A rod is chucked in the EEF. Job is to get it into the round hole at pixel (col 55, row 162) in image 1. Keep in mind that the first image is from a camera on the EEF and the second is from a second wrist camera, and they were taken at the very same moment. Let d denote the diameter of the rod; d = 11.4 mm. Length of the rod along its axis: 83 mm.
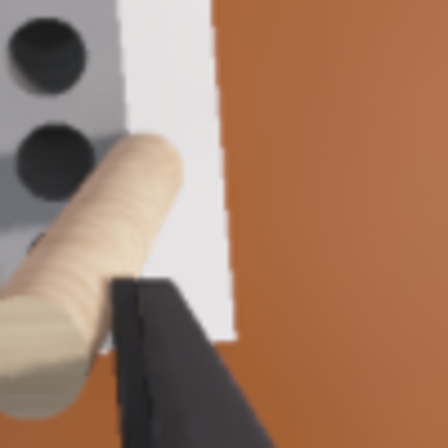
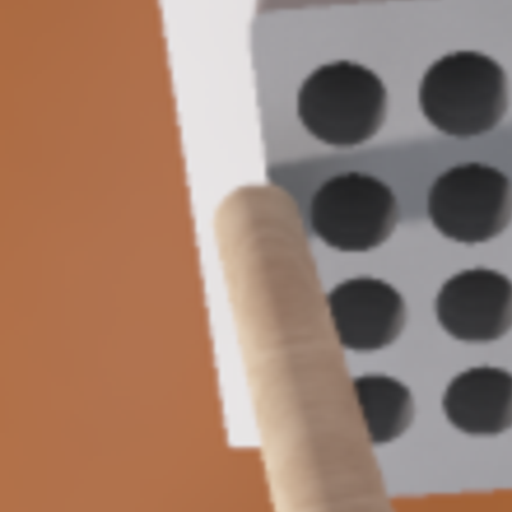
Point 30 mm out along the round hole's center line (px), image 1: (57,227)
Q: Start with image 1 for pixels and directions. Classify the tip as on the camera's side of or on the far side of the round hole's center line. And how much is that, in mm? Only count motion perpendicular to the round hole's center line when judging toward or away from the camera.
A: 2 mm to the far side
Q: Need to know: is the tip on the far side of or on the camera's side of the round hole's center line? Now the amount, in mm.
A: 2 mm to the far side
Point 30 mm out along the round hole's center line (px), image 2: (352,328)
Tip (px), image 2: (256,220)
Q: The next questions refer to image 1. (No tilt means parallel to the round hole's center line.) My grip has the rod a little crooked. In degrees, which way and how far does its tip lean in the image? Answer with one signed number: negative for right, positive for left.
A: -10°
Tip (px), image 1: (145,171)
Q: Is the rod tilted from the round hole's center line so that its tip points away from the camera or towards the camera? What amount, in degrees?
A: 6° away
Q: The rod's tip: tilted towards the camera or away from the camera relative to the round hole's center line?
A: Away
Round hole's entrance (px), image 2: (354,213)
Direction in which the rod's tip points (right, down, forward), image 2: [-0.19, -0.52, 0.83]
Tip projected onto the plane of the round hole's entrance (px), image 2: (257,210)
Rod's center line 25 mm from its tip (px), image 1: (119,210)
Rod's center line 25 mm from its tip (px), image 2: (284,327)
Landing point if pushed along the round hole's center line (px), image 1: (143,165)
